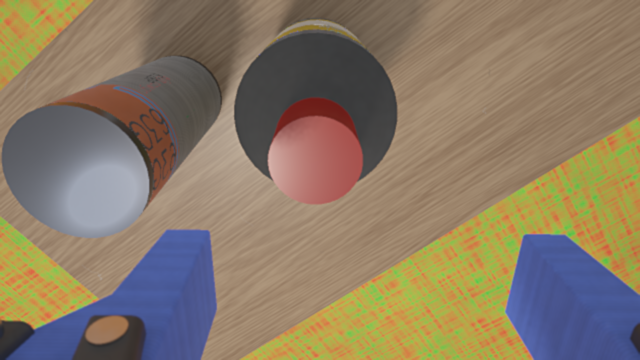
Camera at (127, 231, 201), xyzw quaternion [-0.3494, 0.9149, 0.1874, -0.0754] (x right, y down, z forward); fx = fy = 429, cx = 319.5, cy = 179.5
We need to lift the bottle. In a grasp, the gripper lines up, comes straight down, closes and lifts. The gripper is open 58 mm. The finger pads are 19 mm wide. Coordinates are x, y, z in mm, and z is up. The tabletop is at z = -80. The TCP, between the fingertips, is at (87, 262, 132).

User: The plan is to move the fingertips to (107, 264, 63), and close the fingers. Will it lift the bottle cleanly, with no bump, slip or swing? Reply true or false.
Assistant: true

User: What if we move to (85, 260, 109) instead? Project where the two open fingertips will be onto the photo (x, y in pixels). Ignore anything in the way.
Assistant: (247, 219) and (486, 222)

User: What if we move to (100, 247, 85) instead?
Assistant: (245, 112) and (456, 116)
